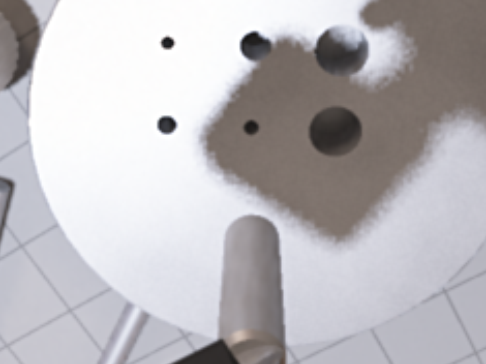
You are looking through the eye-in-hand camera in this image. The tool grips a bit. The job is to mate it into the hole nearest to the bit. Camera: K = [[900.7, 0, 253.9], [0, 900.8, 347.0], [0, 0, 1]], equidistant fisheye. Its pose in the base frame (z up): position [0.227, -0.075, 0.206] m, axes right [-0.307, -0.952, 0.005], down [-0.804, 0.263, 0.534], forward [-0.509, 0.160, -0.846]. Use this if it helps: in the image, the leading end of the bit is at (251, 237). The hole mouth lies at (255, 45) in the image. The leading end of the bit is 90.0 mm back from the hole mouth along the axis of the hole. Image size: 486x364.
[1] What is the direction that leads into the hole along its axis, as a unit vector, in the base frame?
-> [0.00, 0.00, -1.00]
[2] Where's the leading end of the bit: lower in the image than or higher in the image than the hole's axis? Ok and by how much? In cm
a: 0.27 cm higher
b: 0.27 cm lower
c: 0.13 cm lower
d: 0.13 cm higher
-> b
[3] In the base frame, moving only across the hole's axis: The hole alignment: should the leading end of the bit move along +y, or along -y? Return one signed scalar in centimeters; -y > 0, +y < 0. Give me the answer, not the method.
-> +0.17
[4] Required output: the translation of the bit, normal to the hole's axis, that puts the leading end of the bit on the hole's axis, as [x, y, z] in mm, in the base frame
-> [2.3, -1.7, 0.0]
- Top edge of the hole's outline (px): (255, 30)
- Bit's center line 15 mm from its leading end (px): (251, 297)
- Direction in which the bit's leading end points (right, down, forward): [0.00, -0.53, 0.85]
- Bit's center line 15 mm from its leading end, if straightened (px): (252, 297)
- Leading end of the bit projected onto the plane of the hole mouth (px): (250, 58)
